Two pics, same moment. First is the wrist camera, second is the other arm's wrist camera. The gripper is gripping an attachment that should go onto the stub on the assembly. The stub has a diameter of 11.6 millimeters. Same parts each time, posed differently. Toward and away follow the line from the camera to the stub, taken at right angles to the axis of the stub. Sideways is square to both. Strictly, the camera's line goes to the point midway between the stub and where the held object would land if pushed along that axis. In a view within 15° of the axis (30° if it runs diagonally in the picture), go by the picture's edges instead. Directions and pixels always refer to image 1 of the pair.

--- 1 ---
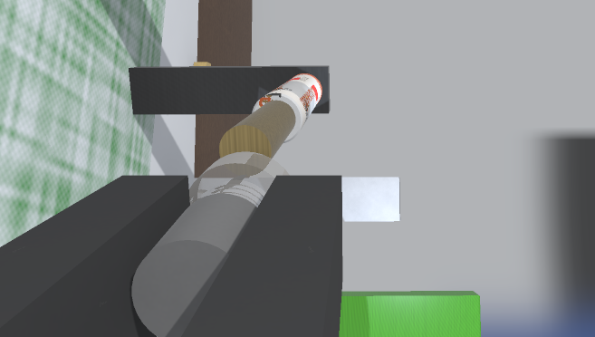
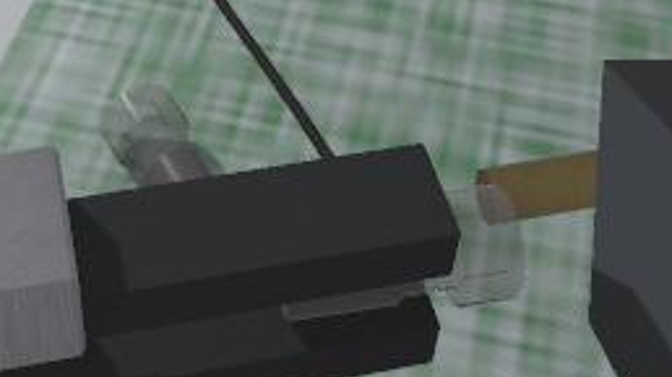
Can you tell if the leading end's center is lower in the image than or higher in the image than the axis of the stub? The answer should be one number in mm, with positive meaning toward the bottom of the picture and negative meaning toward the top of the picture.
+11.2

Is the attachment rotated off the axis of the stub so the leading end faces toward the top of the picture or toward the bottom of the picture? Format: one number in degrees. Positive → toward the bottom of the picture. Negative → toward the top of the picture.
0
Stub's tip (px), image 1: (245, 150)
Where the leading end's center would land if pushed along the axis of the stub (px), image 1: (248, 199)
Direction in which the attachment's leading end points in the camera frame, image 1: [-0.02, -0.22, 0.98]
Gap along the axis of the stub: 0.4 mm

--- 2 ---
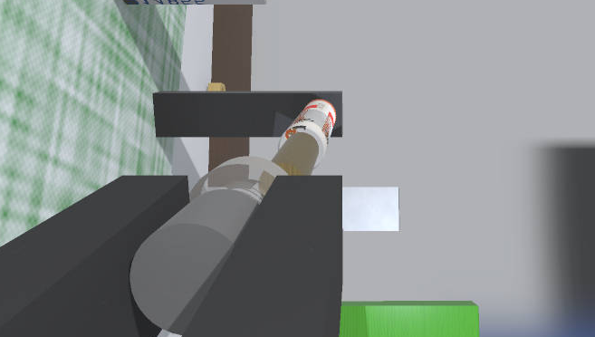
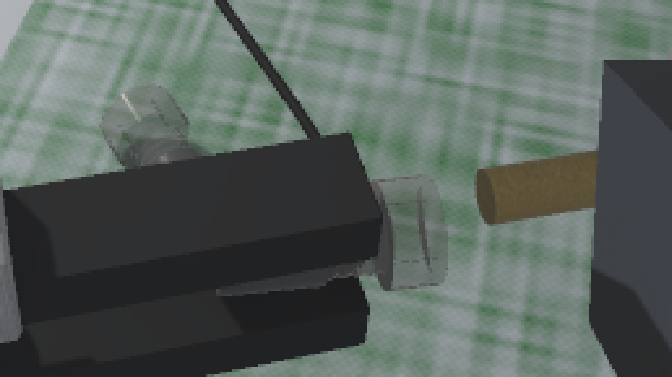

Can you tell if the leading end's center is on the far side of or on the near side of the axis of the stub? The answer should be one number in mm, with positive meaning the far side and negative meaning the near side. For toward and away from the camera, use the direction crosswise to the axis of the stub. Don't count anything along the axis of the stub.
+4.3

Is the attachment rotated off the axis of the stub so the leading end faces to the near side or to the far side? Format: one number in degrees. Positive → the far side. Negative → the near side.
+3
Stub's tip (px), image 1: (282, 185)
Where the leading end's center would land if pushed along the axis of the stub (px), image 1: (259, 191)
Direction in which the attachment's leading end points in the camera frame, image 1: [-0.01, -0.14, 0.99]
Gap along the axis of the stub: 11.0 mm

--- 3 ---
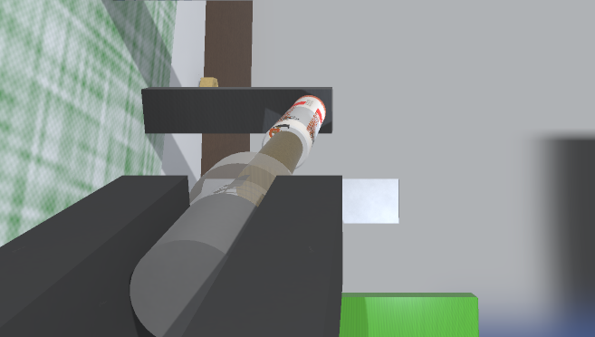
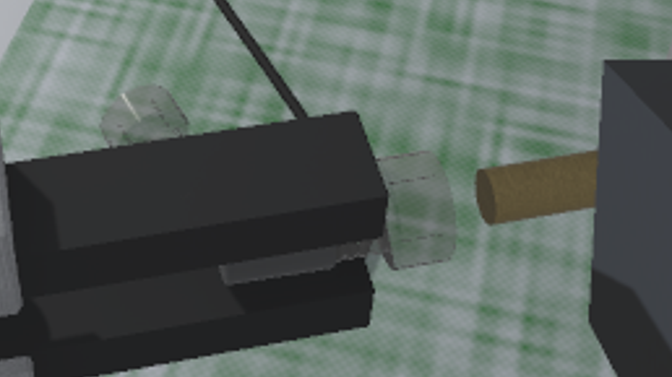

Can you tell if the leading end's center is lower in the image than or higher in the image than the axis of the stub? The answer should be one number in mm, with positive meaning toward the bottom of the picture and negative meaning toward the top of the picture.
0.0

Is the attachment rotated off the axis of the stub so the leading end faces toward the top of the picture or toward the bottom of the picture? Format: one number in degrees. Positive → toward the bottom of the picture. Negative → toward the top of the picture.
0
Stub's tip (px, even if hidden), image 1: (259, 187)
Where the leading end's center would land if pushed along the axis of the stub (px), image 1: (259, 187)
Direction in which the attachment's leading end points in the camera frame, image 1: [0.00, -0.22, 0.98]
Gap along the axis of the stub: 10.2 mm

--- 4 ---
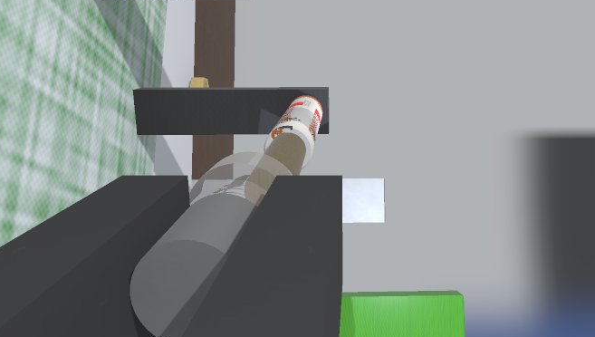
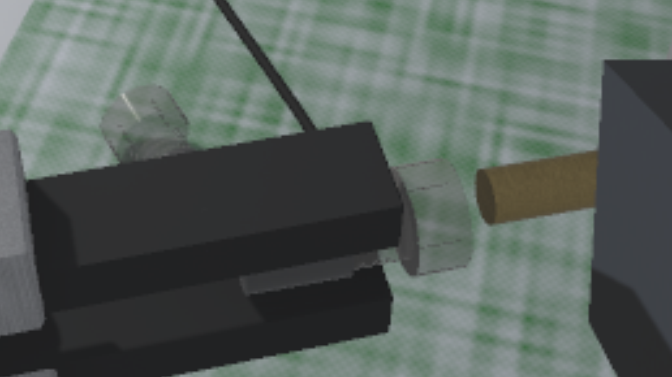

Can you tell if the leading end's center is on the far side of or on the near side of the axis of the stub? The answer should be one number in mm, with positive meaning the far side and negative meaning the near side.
+1.5
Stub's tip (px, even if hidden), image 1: (268, 191)
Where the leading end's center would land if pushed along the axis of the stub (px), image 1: (255, 191)
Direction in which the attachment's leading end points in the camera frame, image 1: [0.00, -0.22, 0.98]
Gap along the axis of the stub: 6.3 mm
